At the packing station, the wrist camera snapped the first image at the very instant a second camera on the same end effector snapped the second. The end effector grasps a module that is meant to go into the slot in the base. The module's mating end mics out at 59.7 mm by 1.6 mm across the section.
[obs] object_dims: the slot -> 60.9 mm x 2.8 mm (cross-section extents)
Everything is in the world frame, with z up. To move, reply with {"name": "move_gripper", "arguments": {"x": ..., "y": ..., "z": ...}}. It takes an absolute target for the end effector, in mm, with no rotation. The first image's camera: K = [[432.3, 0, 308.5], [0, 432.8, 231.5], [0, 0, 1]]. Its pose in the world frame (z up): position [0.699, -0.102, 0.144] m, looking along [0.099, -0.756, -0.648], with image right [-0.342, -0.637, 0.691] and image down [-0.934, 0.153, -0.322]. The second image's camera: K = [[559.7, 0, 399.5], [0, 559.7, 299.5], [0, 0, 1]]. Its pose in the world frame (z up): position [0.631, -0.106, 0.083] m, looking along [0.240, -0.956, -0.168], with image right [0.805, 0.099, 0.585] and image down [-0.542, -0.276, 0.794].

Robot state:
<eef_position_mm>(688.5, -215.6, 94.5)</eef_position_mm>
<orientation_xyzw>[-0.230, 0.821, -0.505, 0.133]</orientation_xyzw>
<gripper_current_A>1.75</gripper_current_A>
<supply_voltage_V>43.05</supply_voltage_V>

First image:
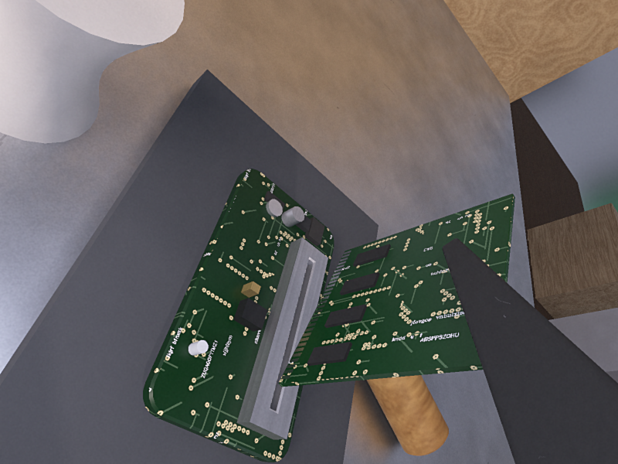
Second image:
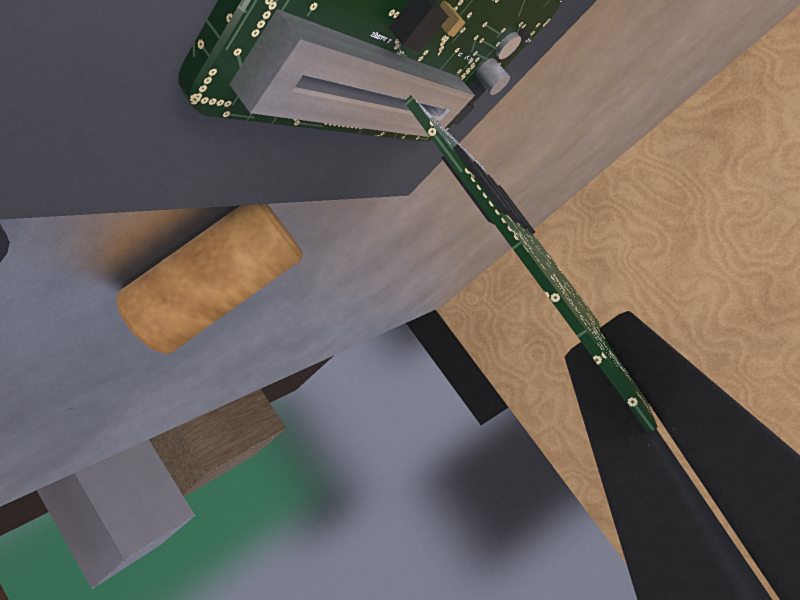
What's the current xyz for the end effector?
(688.5, -215.6, 94.5)
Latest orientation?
[-0.230, 0.821, -0.505, 0.133]
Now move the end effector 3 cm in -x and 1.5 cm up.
{"name": "move_gripper", "arguments": {"x": 658.5, "y": -215.6, "z": 109.5}}
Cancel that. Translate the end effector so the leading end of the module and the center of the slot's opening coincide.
{"name": "move_gripper", "arguments": {"x": 684.3, "y": -220.1, "z": 76.9}}
